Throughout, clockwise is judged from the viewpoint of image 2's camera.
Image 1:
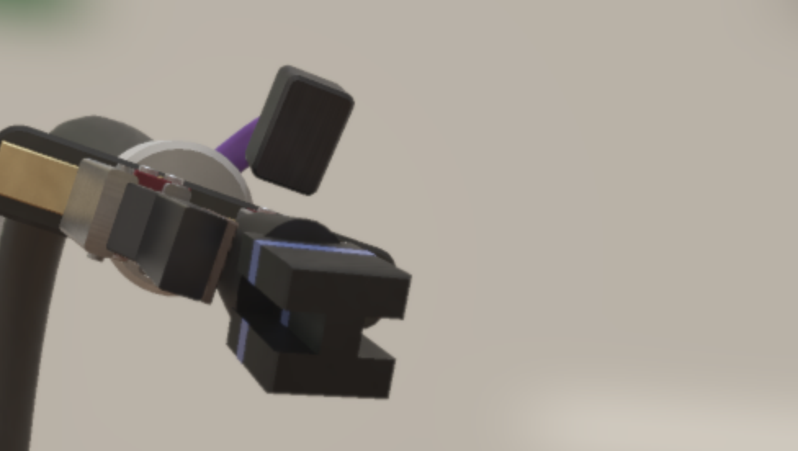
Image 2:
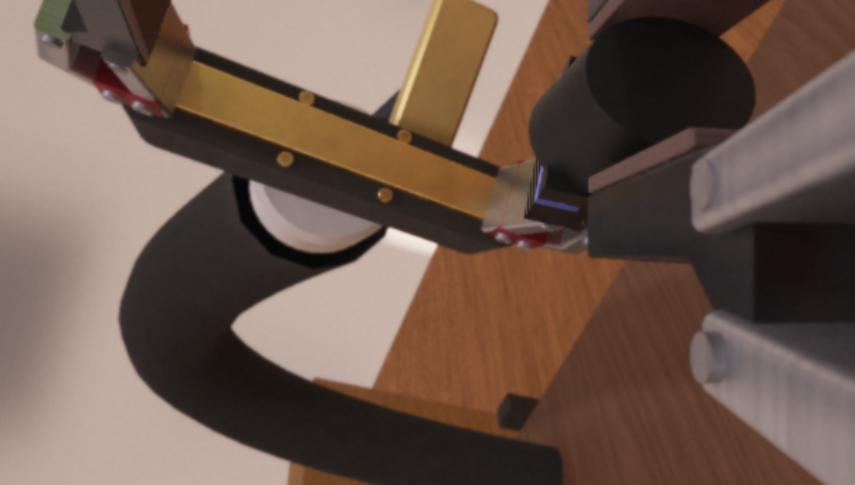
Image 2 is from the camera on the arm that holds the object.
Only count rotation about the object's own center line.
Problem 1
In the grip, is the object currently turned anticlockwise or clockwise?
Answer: clockwise
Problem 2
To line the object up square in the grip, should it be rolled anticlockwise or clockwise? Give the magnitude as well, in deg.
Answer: anticlockwise, 11.8°
